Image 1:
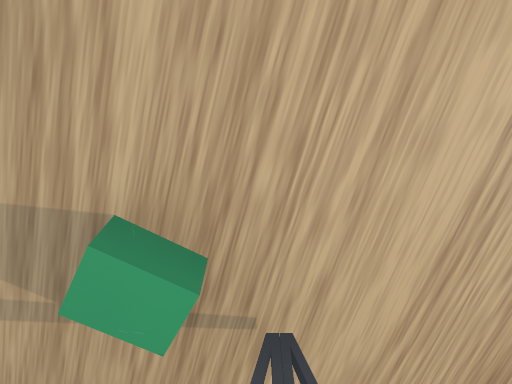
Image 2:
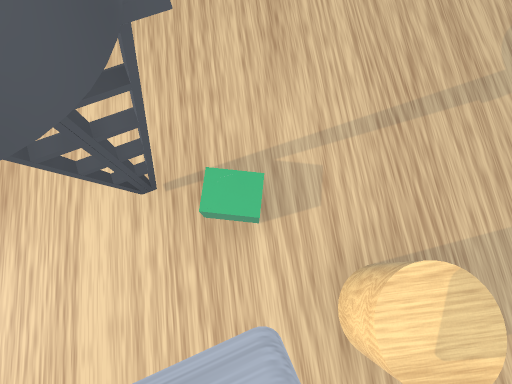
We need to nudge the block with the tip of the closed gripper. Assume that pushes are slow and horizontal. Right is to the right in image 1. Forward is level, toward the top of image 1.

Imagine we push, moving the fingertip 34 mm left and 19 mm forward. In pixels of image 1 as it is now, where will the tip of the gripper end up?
(178, 294)

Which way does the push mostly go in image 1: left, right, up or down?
left

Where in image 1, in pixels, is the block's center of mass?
(138, 284)

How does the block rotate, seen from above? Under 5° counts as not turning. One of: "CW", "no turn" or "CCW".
no turn
